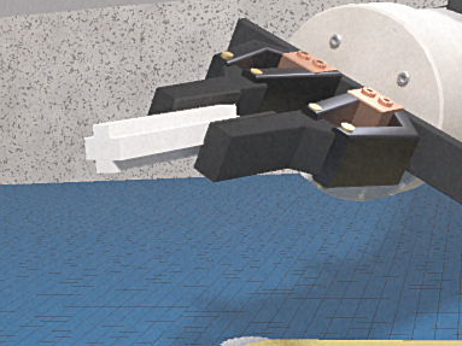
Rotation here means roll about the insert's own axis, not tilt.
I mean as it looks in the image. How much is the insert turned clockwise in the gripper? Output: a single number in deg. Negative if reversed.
-29.0

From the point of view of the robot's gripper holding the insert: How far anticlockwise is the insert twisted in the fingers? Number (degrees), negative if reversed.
-29.0

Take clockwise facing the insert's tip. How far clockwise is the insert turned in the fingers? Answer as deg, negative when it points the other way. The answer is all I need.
-29.0
